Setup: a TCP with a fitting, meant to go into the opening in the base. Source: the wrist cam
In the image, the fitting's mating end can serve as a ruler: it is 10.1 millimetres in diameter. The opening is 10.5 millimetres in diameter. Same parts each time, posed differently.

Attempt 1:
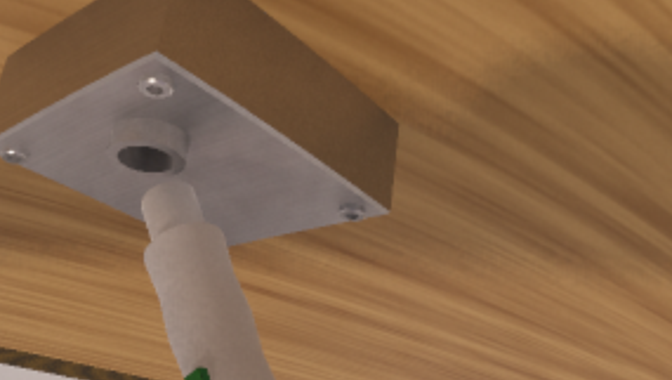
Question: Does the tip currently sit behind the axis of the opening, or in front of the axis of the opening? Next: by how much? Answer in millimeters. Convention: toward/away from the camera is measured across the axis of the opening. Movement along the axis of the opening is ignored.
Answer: behind, 5.1 mm
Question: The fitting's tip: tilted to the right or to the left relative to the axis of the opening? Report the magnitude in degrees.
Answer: left, 22.3°
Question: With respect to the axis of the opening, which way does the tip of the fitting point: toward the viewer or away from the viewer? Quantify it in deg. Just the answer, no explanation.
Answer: away, 16.8°

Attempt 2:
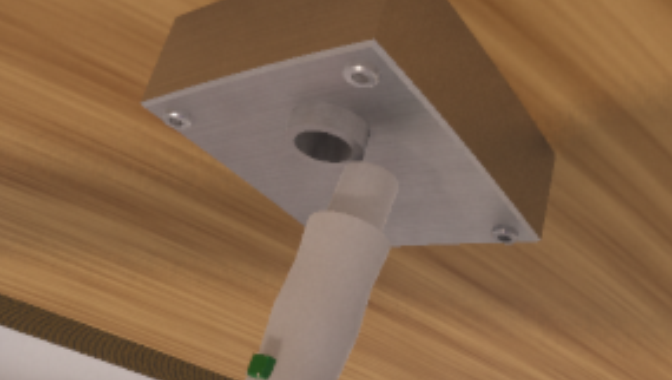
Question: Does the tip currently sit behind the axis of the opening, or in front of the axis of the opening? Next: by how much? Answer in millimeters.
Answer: behind, 1.5 mm
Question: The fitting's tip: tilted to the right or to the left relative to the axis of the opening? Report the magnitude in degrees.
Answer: right, 6.0°

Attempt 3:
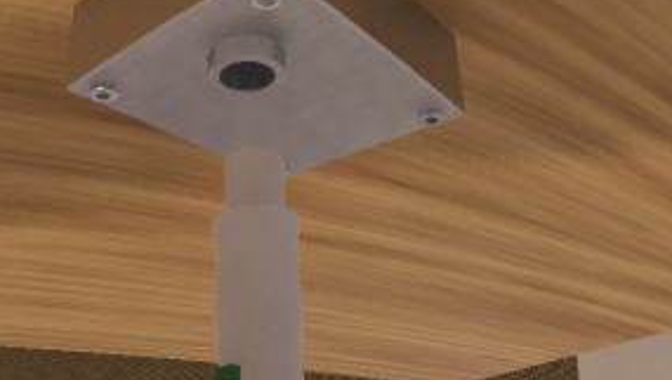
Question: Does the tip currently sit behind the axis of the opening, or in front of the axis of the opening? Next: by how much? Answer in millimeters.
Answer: in front, 2.1 mm
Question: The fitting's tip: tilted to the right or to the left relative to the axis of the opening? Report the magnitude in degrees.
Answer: 0.0°
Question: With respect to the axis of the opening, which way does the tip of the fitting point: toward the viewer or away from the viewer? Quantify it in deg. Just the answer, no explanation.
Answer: 0.0°

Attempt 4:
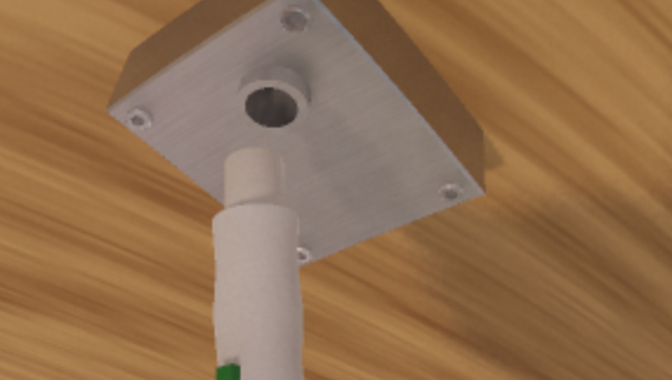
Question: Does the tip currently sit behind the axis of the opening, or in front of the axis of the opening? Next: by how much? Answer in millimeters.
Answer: in front, 4.9 mm
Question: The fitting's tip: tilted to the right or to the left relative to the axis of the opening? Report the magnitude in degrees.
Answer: left, 11.9°
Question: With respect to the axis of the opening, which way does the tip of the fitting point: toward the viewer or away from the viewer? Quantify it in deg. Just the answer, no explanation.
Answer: toward, 17.0°

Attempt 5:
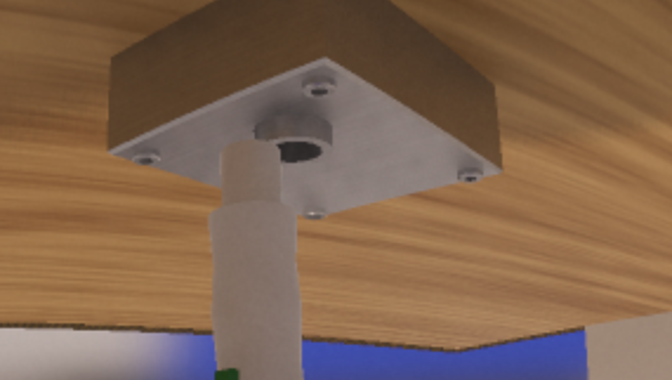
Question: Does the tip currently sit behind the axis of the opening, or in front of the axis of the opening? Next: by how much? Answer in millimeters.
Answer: in front, 11.7 mm
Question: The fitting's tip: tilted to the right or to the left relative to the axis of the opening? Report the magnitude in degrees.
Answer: left, 0.7°
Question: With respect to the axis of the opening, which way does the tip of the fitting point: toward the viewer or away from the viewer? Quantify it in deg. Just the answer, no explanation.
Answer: away, 0.8°

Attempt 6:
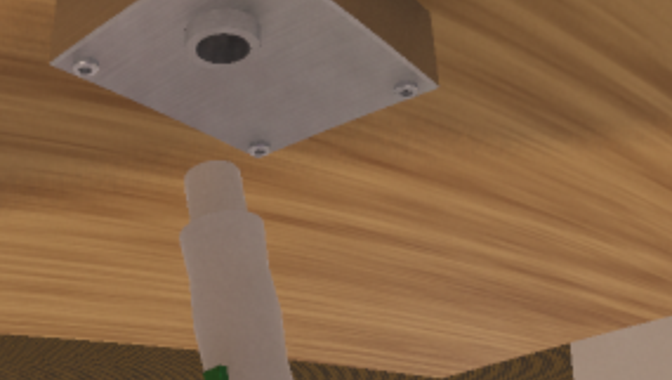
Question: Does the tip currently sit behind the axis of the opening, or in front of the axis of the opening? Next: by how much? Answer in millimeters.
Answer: behind, 0.4 mm
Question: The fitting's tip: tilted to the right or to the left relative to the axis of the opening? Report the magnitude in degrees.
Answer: left, 8.0°
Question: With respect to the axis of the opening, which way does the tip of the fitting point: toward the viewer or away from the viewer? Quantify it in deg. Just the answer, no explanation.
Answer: away, 5.5°

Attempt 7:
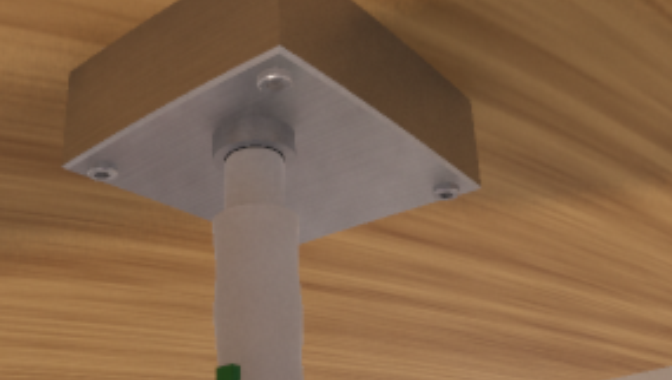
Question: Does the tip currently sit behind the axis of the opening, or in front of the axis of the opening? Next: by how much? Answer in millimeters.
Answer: 0.0 mm
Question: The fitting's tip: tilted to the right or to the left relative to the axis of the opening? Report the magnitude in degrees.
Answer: 0.0°
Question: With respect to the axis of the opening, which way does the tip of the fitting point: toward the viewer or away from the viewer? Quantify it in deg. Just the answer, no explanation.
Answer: 0.0°

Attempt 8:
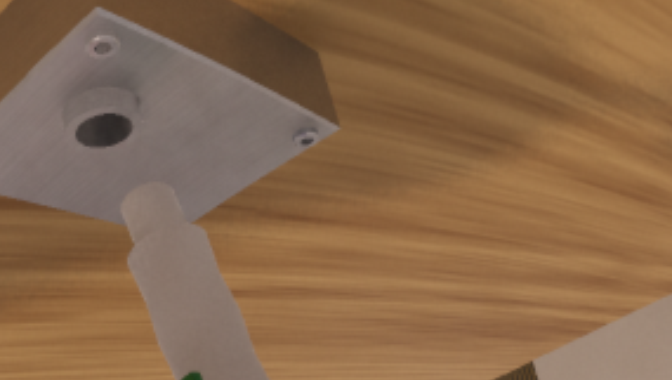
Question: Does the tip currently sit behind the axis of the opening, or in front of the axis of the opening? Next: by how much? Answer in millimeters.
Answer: behind, 6.9 mm
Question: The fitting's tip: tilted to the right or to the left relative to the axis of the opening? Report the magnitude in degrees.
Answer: left, 9.8°
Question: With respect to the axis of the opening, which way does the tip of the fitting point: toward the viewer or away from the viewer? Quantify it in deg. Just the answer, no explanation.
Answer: away, 5.4°
